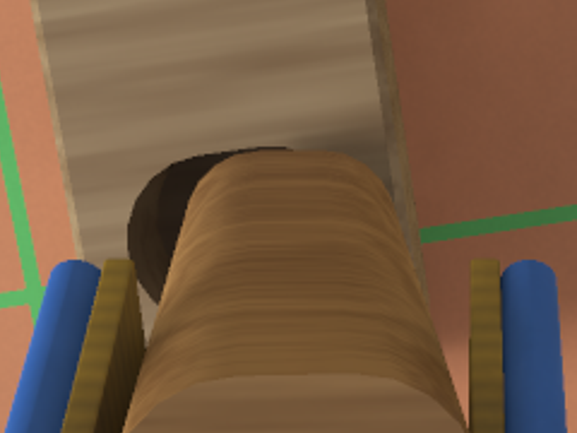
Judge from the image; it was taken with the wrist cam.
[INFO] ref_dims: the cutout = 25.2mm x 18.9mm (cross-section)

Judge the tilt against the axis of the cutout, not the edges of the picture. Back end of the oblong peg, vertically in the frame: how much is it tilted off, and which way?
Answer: 3°, down

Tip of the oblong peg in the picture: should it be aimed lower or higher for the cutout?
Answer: lower

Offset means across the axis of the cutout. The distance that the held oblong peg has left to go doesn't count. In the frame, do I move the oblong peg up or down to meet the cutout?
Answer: down

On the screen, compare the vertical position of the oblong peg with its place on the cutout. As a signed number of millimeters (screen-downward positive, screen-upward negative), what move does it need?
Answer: +2.0 mm

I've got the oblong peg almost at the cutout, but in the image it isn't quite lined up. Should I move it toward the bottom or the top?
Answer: bottom

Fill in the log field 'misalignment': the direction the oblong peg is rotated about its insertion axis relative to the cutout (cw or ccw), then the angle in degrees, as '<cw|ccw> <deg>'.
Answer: cw 8

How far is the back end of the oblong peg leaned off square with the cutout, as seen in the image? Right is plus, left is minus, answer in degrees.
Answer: 5°

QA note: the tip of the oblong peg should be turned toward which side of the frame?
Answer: Right

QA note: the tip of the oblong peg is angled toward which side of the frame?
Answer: Left

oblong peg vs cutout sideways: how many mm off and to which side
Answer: 5.7 mm, right

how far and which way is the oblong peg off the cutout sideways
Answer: 5.7 mm right

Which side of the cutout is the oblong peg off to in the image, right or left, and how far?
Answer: Right, 5.7 mm
